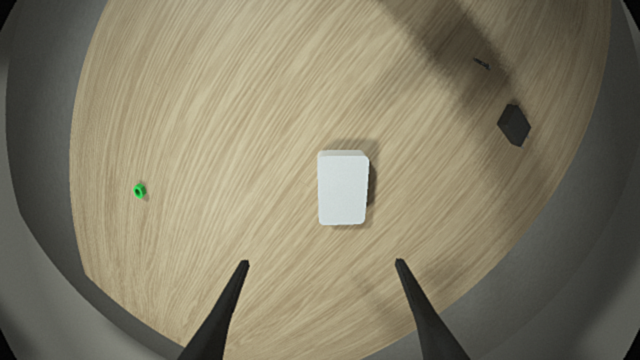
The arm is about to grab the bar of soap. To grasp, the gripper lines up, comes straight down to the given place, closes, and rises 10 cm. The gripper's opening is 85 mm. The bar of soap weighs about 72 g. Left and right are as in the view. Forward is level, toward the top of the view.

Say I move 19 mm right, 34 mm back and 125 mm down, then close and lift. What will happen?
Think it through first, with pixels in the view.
Open fingertips: (300, 208) and (375, 206)
Their height above the table: 10 mm
Way in: clear.
The fingers overlap it by 13 mm from their tips.
Width at the pads: 50 mm
Once gripped, the pads press on it head-on.
Weight: about 72 g
Center of mass: (341, 188), 25 mm horizontally from the middle of where it's gripped
The pads can hold that.
Answer: It's held firmly, and lifts cleanly.

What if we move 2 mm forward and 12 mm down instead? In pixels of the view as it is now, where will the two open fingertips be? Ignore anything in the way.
(253, 247) and (390, 246)

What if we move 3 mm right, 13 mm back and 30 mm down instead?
(266, 247) and (384, 246)

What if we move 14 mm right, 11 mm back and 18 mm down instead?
(279, 257) and (404, 253)

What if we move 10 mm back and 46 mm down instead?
(266, 232) and (376, 231)

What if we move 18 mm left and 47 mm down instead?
(242, 219) and (354, 220)

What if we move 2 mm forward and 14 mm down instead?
(254, 245) and (390, 244)

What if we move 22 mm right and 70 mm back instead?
(294, 325) and (401, 319)
